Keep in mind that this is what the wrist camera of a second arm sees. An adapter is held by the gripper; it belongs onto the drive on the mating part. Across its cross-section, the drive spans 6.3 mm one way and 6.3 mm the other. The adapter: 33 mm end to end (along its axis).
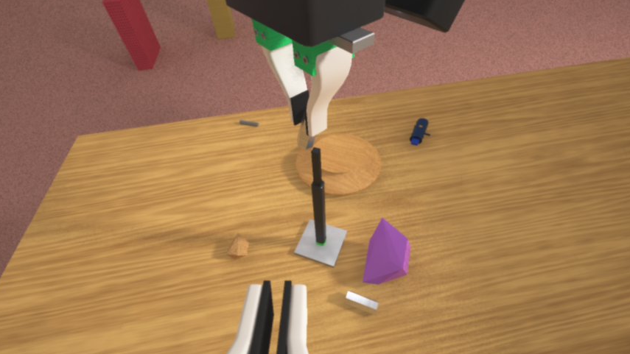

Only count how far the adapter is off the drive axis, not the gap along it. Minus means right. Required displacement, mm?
-9.1 mm

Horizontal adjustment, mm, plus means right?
9.1 mm

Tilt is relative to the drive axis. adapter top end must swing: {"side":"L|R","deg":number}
{"side":"L","deg":16}

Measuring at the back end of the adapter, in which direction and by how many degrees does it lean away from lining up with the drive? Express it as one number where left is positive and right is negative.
-16°

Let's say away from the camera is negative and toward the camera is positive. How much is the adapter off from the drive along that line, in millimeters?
-6.8 mm

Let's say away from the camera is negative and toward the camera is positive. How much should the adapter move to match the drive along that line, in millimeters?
+6.8 mm
